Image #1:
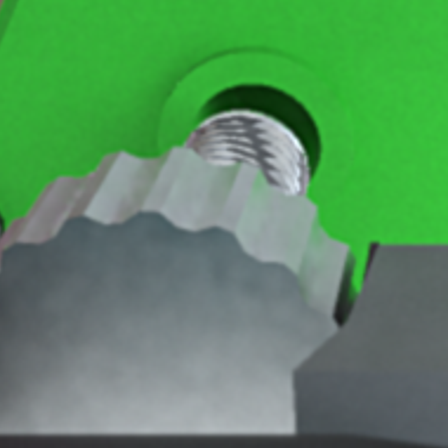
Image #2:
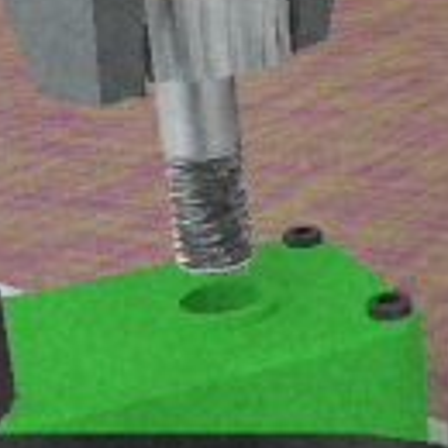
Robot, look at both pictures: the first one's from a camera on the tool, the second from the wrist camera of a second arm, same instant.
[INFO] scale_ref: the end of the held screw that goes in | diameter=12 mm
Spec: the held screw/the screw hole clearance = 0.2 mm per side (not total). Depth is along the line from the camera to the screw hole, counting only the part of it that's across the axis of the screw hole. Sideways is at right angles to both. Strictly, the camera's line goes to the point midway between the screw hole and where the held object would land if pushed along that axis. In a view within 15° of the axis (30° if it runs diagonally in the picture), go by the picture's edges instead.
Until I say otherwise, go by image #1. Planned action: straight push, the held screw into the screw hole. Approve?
Yes. It's lined up and straight, so slide it straight in.
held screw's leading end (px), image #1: (245, 168)
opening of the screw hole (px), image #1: (255, 145)
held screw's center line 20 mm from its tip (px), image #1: (206, 262)
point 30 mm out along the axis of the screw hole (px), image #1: (200, 286)
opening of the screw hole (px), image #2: (220, 297)
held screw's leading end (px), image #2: (216, 262)
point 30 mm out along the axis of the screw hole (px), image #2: (196, 107)
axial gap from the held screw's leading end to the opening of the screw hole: 6 mm
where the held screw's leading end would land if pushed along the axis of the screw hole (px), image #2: (221, 297)
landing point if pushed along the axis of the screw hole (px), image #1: (254, 145)
